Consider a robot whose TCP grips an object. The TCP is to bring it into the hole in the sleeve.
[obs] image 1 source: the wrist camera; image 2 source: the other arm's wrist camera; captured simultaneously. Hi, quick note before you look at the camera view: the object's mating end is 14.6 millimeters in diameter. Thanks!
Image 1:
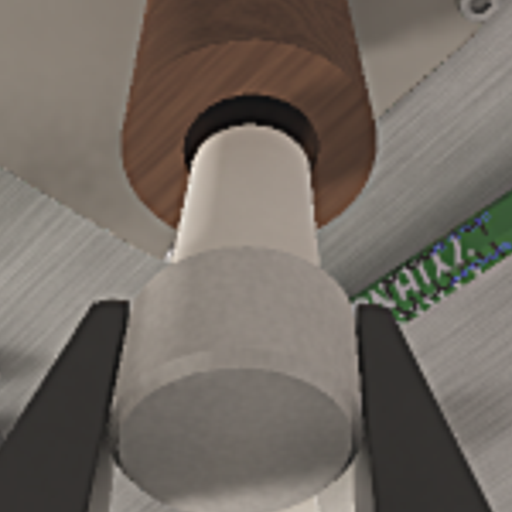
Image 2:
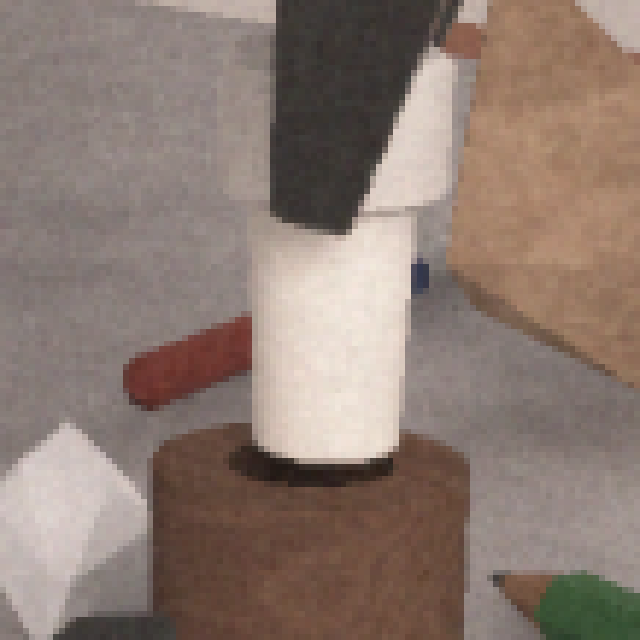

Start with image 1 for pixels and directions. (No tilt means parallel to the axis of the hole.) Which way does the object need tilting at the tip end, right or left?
Left

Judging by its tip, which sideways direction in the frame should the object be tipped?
Left

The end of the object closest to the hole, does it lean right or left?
It leans right.

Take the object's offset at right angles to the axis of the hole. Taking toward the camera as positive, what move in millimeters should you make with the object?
1.4 mm

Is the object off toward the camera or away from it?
away
